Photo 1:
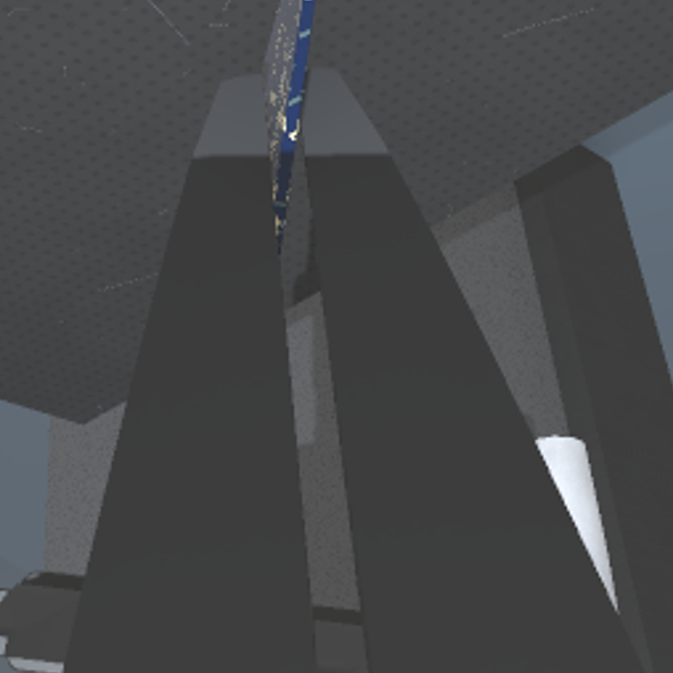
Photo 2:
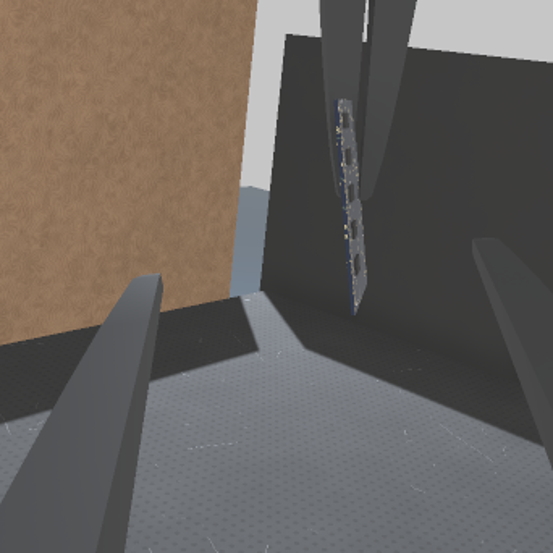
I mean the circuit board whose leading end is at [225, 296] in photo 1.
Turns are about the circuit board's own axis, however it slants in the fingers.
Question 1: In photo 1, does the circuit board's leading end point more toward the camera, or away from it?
Away
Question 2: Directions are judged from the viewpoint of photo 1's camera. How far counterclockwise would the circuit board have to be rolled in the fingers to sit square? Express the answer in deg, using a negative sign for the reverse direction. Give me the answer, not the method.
+11
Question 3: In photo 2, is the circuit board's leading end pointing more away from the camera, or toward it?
Toward
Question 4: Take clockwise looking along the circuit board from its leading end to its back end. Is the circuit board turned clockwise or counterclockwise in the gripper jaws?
Counterclockwise
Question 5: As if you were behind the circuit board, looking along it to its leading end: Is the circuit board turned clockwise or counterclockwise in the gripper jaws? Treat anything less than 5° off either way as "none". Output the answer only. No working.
Clockwise
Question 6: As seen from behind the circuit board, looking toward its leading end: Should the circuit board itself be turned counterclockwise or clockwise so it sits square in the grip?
Counterclockwise
